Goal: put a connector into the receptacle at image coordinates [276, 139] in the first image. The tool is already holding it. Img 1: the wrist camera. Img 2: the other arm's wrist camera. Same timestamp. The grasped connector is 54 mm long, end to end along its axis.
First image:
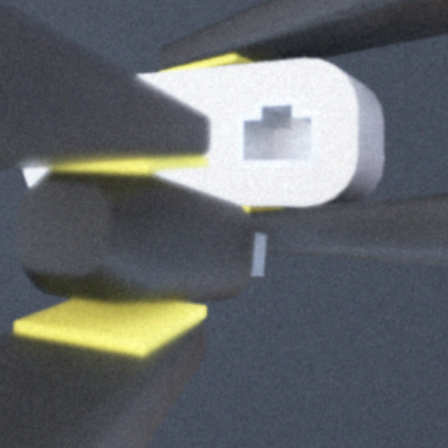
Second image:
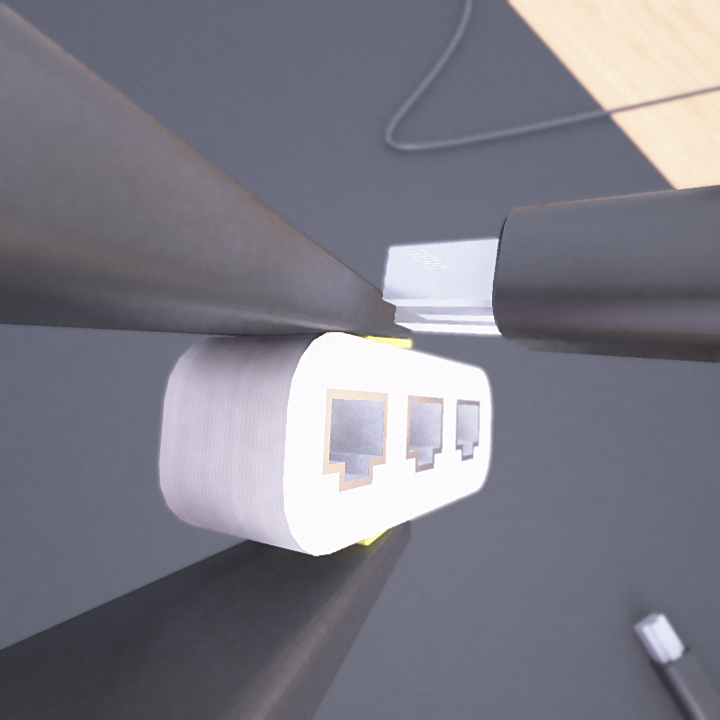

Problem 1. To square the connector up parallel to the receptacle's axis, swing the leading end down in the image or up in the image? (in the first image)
Up

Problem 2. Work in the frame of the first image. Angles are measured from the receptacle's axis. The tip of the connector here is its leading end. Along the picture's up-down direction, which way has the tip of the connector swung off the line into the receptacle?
Downward

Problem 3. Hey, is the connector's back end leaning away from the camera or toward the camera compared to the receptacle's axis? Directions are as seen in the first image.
Toward

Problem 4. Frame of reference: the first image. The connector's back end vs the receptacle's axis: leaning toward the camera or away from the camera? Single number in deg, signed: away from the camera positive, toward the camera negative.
-6

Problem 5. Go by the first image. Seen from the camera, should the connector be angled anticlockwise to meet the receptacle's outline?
Yes

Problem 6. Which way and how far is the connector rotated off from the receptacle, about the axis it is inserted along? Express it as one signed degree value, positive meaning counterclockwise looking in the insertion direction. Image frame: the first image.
-2°

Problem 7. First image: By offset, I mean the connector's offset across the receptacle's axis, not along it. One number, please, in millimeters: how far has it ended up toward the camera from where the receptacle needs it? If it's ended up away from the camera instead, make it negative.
-5.9 mm

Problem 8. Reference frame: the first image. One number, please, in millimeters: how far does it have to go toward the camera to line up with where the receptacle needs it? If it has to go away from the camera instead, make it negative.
+5.9 mm
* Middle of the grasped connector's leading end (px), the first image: (231, 252)
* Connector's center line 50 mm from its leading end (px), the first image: (80, 230)
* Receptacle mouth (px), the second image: (358, 429)
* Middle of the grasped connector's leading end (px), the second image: (408, 285)
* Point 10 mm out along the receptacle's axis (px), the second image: (437, 435)
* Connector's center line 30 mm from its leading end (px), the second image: (676, 280)
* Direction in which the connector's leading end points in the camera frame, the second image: [-0.80, -0.07, 0.60]
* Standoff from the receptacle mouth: 2.6 mm
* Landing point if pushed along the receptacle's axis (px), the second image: (391, 287)
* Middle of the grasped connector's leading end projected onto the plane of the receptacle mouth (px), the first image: (237, 251)
